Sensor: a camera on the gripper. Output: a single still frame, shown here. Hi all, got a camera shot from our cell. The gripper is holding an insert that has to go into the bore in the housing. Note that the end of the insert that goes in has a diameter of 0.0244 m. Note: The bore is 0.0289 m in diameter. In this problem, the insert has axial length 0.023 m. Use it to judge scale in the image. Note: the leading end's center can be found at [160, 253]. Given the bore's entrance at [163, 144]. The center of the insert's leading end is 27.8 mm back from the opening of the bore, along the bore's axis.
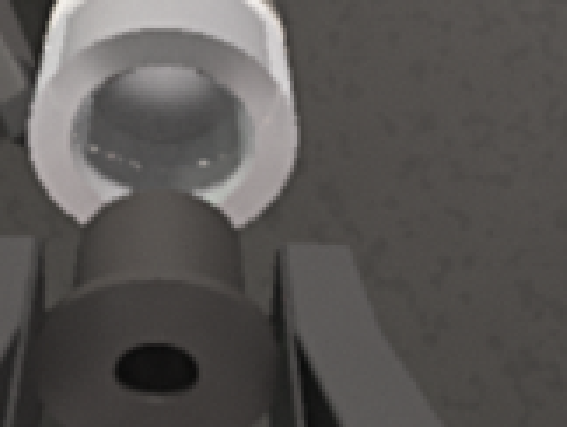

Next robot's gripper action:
It's lined up and straight, so push it straight in.
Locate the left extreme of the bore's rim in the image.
[78, 141]
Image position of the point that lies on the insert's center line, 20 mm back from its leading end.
[157, 353]
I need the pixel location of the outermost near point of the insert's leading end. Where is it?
[162, 188]
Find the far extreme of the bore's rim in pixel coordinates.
[161, 210]
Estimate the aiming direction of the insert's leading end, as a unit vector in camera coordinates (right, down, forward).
[0.00, -0.56, 0.83]
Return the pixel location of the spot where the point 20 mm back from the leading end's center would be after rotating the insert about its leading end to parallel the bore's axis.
[157, 353]
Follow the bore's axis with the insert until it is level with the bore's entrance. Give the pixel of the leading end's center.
[163, 144]
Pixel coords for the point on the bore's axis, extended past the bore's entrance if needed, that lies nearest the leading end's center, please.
[160, 253]
